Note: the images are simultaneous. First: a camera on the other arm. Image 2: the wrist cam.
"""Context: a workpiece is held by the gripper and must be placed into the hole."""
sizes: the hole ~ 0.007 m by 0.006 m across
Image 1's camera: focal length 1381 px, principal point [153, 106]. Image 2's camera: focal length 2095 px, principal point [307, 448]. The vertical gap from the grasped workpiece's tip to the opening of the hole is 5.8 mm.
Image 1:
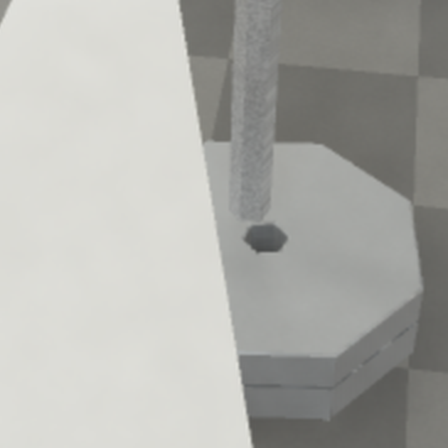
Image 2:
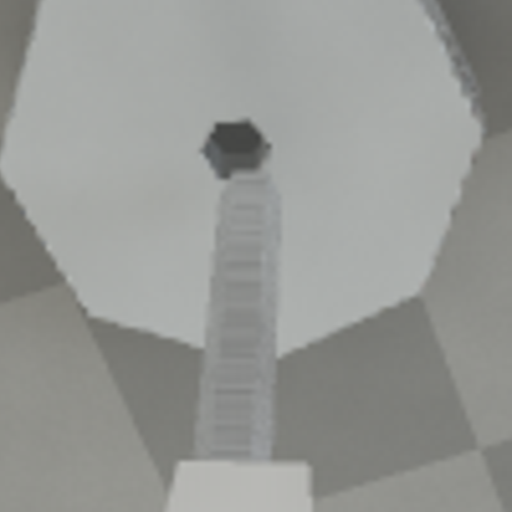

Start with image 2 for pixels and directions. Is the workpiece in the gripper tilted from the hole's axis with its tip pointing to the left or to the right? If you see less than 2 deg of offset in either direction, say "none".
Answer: none

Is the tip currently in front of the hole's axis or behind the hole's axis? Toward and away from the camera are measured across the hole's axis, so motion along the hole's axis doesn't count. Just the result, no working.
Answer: Behind
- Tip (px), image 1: [249, 211]
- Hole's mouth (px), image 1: [265, 236]
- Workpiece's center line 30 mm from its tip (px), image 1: [256, 52]
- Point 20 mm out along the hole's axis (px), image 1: [271, 138]
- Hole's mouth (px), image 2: [235, 151]
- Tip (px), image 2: [251, 194]
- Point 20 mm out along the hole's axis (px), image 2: [227, 234]
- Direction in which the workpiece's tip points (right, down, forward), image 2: [0.01, -0.51, 0.86]
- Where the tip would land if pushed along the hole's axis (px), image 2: [252, 171]
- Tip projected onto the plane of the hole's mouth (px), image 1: [248, 238]
